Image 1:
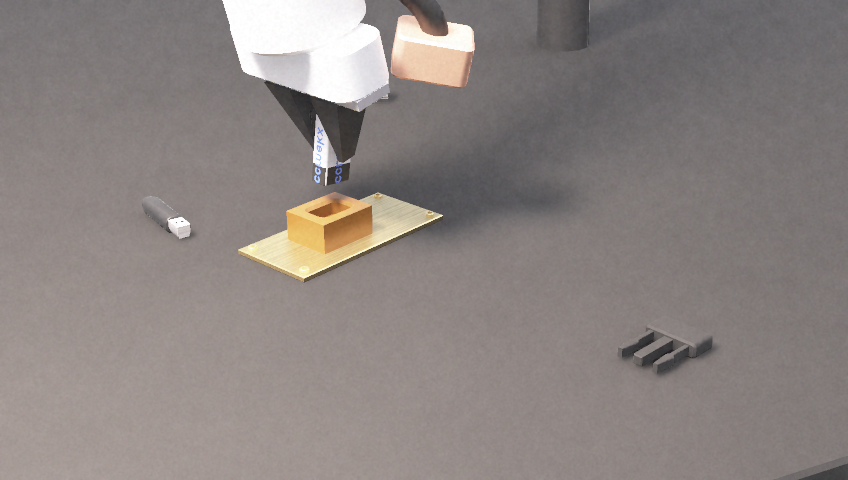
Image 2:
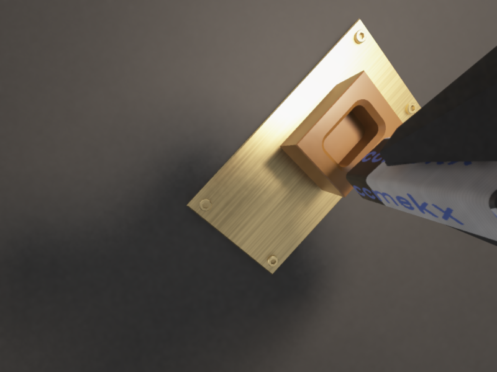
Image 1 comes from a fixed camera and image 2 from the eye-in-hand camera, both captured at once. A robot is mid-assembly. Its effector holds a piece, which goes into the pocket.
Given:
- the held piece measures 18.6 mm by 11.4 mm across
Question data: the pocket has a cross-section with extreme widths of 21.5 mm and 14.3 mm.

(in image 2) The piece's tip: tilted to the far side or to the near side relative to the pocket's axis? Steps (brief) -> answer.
If it were straight, the piece would be seen about 42° from end-on
It's seen about 36° from end-on
Its rear end leans 42 - 36 = 6° to the near side, so its tip points to the far side
Final answer: Far side
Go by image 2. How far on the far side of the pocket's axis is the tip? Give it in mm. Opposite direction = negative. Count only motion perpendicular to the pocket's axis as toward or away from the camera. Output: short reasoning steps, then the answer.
Image 2: tip at (375, 168), pocket at (354, 136)
Image 1: tip at (330, 179), pocket at (329, 207)
Let g be the gap along the axis, d the offset away from image 2's camera, and s the offset downward in image 2
s ≈ 11.1 mm
In image 2 it looks 5.7 mm out along the axis: 0.6 g + 0.79 d - 0.08 s = 5.7
In image 1 it looks 15.1 mm out along the axis: 0.92 g + 0.02 d + 0.39 s = 15.1
Solving: g = 11.7 mm, d = -0.6 mm
Final answer: -0.6
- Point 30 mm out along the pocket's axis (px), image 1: (327, 155)
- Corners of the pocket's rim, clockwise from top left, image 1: (305, 210), (334, 198), (352, 205), (324, 217)
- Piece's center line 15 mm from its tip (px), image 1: (332, 154)
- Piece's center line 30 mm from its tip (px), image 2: (487, 178)
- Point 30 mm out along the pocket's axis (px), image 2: (443, 126)
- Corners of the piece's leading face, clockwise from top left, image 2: (343, 176), (386, 135), (407, 161), (364, 201)
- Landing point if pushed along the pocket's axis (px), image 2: (351, 166)
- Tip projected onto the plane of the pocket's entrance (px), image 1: (331, 199)
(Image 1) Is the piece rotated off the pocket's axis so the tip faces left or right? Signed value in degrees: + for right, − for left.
-6
